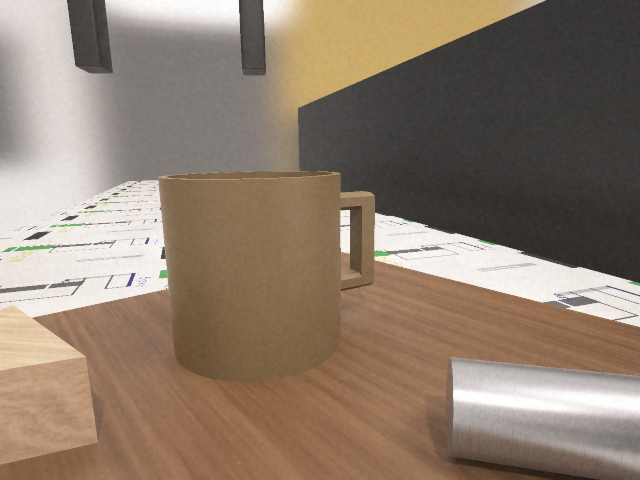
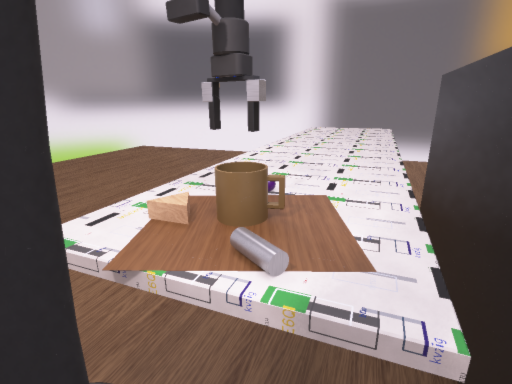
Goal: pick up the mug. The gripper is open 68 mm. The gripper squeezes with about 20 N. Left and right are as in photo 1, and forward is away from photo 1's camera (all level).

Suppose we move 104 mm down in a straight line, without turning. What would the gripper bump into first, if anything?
The mug
